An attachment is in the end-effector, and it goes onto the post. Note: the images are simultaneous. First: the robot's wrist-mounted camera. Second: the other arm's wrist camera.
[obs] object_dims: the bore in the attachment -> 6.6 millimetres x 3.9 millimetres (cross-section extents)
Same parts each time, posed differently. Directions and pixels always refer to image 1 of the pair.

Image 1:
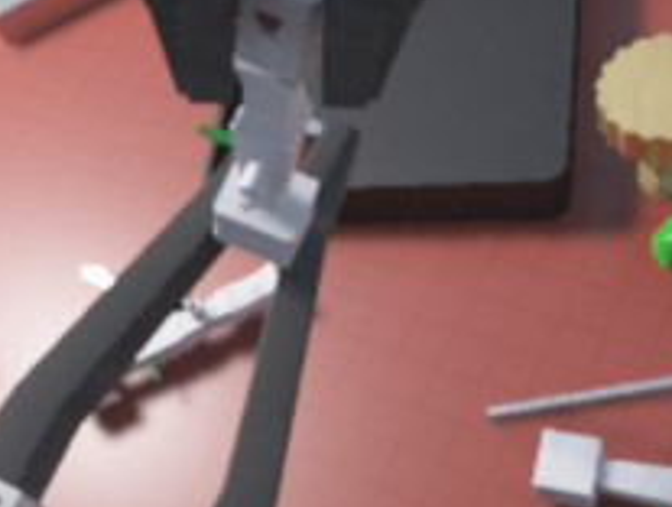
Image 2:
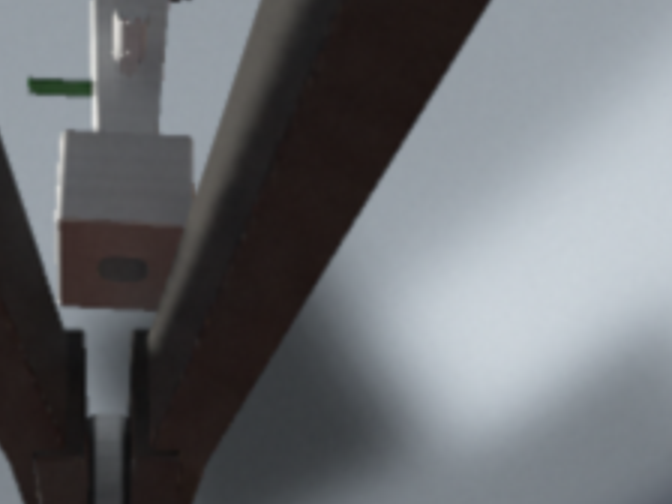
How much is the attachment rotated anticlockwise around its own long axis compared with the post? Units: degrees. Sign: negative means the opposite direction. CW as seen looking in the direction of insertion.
+2

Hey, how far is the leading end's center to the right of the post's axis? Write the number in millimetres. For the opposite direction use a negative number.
-8.3

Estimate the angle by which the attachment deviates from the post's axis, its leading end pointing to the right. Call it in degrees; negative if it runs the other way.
-1

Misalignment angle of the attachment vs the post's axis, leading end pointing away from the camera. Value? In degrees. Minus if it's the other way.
+1
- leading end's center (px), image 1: [263, 225]
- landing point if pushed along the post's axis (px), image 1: [263, 229]

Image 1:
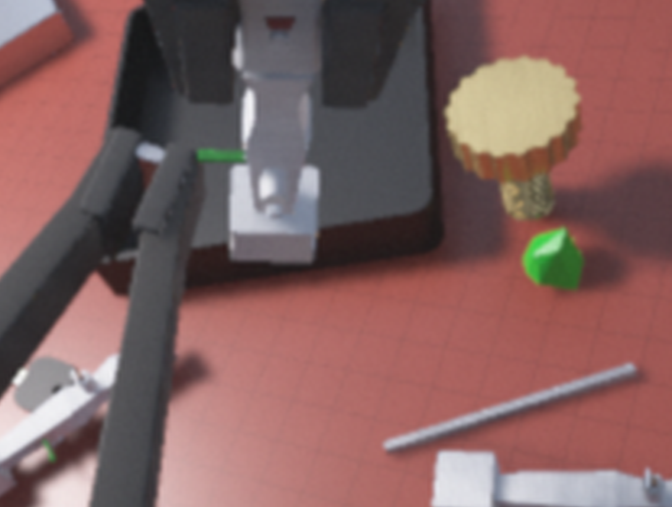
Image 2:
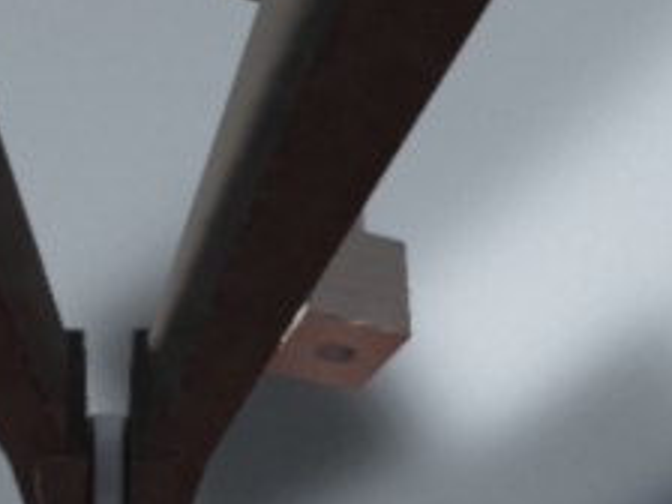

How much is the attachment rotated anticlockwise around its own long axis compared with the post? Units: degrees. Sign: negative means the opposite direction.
+17

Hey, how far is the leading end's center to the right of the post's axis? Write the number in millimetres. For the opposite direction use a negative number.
+25.3

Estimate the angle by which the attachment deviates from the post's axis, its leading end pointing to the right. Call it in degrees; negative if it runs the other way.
+1

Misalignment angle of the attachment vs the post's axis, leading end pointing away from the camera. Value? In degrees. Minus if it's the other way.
+7
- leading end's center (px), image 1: [273, 230]
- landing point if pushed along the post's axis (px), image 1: [272, 236]
